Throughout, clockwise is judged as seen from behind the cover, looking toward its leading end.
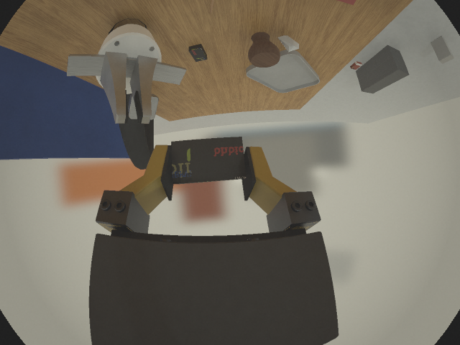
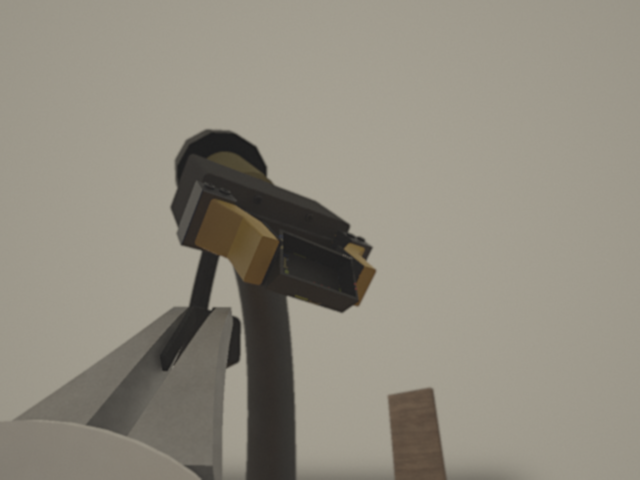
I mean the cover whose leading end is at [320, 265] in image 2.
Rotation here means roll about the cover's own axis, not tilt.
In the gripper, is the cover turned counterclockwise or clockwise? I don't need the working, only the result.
Counterclockwise
